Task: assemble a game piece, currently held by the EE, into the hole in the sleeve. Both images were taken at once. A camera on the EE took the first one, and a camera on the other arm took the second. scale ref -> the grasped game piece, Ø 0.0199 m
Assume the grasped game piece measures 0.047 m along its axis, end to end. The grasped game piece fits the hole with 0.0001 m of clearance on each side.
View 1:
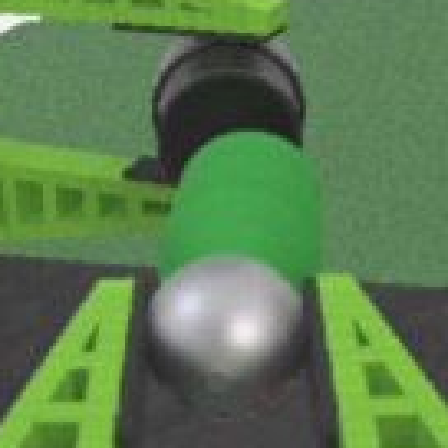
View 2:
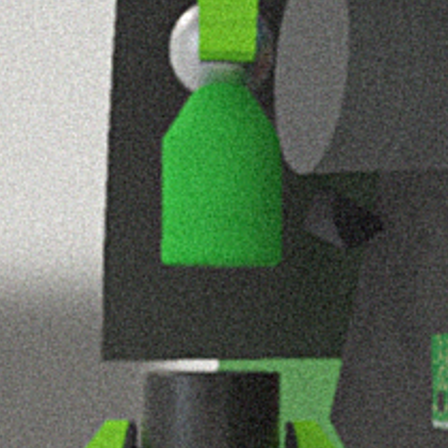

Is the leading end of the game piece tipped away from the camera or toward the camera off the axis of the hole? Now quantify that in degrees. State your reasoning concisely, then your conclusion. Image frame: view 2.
Leading end at (221, 264)
30 mm back along its center line: (222, 91)
If it were straight, that would be at (221, 96)
The difference has a component of 6.2 px toward the camera
At about 2.09 px/mm, that's 6.2 / 2.09 = 3.0 mm
Its back end leans asin(3.0 / 30) = 6° that way, so its leading end points away from the camera
Answer: away, 6°

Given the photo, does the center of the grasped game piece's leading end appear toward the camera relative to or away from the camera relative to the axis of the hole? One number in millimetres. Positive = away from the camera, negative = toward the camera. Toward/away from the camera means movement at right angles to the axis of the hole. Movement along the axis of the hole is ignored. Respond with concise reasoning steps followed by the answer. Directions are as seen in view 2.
View 2: leading end at (221, 264), hole at (210, 371)
View 1: leading end at (250, 197), hole at (229, 140)
Let g be the gap along the axis, d the offset away from view 2's camera, and s the offset to the right in view 2
s ≈ 1.8 mm
In view 2 it looks 17.9 mm out along the axis: 1.0 g + 0.02 d = 17.9
In view 1 it looks 2.7 mm across the axis (right is positive): 1.0 d - 0.01 s = 2.7
Solving: g = 17.8 mm, d = 2.7 mm
Answer: +2.7
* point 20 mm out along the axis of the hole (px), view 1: (231, 191)
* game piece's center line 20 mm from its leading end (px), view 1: (239, 262)
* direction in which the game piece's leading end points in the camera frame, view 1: [0.11, -0.38, 0.92]
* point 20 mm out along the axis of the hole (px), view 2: (210, 249)
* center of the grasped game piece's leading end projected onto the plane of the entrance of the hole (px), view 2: (222, 370)
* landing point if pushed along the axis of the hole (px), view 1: (247, 151)

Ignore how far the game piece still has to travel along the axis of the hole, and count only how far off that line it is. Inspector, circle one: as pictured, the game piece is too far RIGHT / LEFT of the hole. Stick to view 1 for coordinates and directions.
Right
